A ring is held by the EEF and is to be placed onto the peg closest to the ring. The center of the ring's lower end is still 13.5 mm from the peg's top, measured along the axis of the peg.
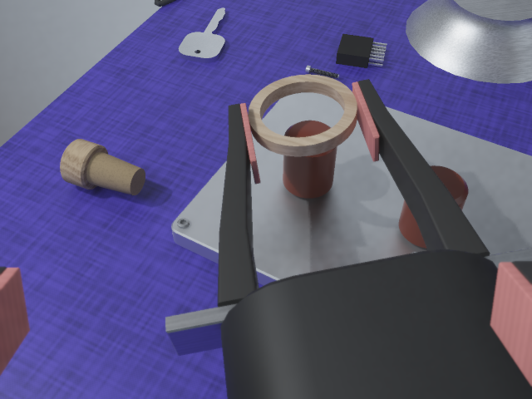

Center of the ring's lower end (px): (303, 119)
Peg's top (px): (311, 135)
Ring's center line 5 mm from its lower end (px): (302, 110)
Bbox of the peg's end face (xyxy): [288, 120, 333, 150]
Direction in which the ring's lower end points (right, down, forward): [0.12, 0.66, 0.74]
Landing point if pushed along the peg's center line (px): (301, 142)
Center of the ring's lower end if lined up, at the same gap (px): (312, 112)
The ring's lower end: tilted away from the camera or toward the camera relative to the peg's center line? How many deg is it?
Away, 1°
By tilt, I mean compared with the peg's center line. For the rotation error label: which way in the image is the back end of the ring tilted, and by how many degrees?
Left, 7°
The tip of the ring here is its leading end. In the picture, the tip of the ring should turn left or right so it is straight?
left
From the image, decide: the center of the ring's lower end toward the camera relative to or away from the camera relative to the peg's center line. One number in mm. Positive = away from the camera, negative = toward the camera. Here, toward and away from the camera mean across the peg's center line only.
-5
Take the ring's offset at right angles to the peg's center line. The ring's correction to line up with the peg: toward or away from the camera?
Away
